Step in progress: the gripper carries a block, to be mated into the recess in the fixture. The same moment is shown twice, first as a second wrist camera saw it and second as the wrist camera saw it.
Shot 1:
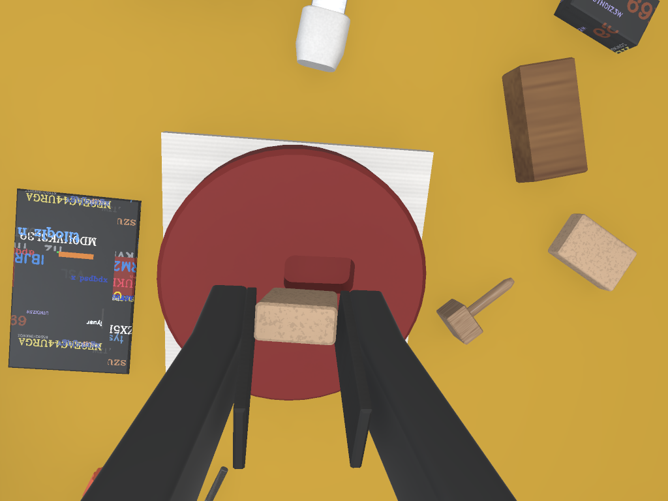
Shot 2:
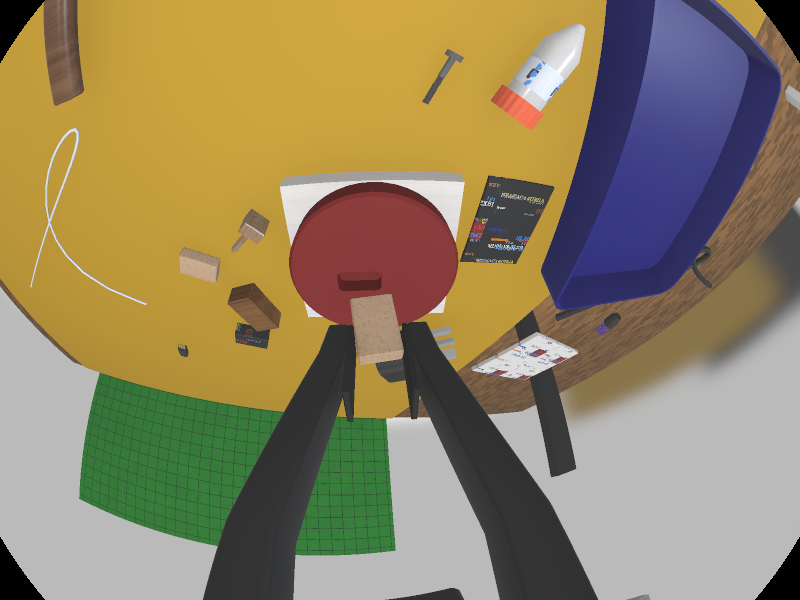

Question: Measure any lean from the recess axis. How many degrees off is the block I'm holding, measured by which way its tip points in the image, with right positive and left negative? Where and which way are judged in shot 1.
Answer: 4°

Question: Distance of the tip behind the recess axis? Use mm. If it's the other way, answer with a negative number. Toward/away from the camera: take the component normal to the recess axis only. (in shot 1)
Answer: 1.4

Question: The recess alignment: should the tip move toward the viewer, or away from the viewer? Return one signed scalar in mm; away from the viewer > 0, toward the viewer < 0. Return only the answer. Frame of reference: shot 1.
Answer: -1.4

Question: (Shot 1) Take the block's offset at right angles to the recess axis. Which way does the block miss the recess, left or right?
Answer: left

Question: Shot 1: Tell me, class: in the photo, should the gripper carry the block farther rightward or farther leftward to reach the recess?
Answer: It should carry it farther rightward.

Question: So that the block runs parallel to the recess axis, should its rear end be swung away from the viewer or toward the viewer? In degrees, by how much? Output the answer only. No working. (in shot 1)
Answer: Away, 16°

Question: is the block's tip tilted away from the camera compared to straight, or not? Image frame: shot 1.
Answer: yes
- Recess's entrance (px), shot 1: [319, 274]
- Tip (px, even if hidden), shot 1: [303, 304]
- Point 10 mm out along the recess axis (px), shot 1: [322, 286]
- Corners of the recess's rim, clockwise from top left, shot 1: [285, 255], [355, 258], [352, 294], [283, 291]
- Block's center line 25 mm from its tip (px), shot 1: [296, 321]
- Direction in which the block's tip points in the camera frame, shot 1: [0.00, -0.04, 1.00]
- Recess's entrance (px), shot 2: [359, 281]
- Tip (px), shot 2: [370, 300]
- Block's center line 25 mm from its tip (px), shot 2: [379, 351]
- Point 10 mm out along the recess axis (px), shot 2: [359, 294]
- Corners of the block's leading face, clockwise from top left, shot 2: [351, 298], [390, 293], [389, 302], [352, 307]
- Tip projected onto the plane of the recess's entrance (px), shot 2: [370, 276]
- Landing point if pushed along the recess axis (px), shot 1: [300, 282]
